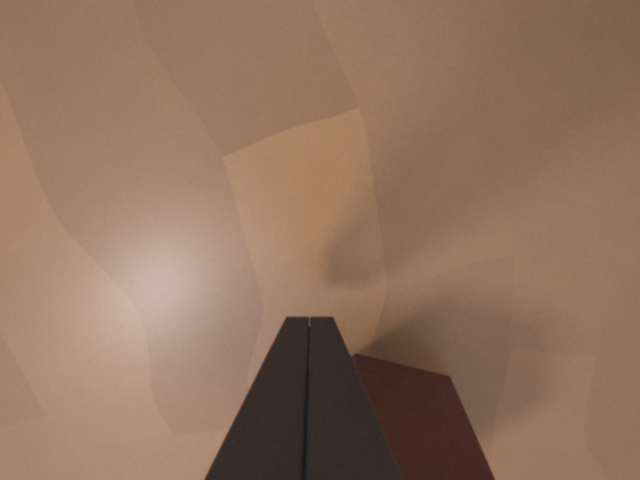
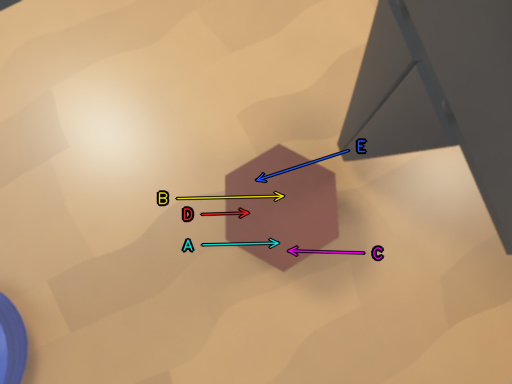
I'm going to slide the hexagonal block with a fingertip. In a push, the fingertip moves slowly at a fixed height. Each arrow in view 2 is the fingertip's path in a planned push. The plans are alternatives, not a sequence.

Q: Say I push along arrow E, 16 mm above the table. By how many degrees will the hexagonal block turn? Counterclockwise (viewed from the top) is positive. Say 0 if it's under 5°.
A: 29

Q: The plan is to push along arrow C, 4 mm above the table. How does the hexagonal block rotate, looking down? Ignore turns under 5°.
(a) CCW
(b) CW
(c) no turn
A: b
